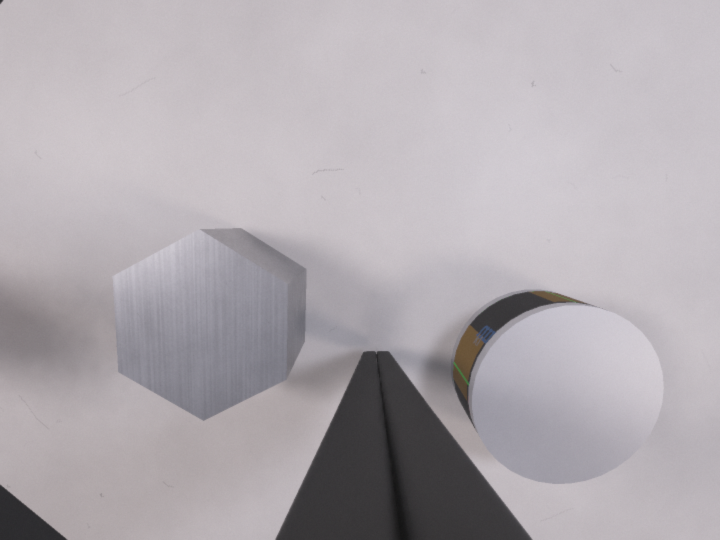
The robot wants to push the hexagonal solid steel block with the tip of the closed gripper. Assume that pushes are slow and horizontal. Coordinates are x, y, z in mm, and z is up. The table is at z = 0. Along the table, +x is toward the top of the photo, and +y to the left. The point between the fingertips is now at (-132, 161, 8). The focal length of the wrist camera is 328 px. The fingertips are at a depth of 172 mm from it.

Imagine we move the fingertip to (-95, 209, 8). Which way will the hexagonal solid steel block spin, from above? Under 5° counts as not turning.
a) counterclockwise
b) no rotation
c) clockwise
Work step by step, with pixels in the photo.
The push goes from (376, 355) to (283, 285).
In the photo, it goes mostly left.
The center of mass is at (224, 314). Projected to the push's height, it's at (235, 306).
The push's line passes above the center of mass.
Pushing left, above the center of mass, turns it counterclockwise.
Answer: a

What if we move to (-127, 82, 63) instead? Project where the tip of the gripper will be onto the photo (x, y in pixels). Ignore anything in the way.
(606, 401)
